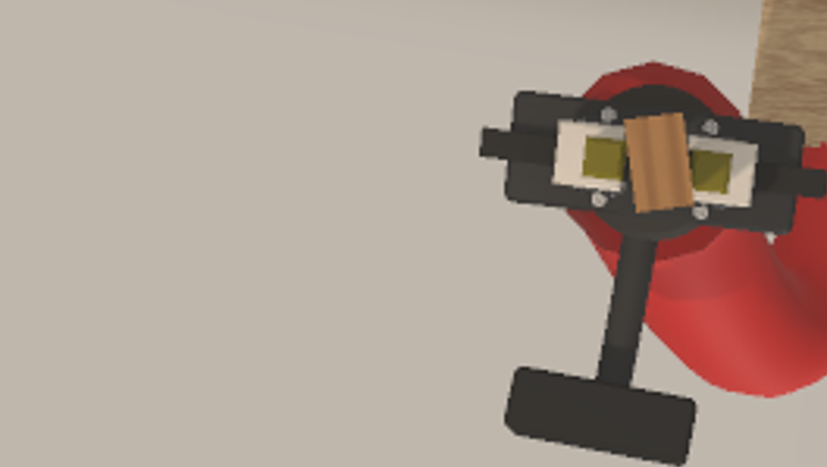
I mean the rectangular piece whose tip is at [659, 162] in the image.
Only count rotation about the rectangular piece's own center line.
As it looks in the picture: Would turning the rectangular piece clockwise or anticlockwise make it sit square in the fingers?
clockwise

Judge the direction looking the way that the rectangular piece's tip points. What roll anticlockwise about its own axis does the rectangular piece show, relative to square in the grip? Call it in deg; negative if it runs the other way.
-14

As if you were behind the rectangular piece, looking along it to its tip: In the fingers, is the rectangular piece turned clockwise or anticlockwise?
clockwise
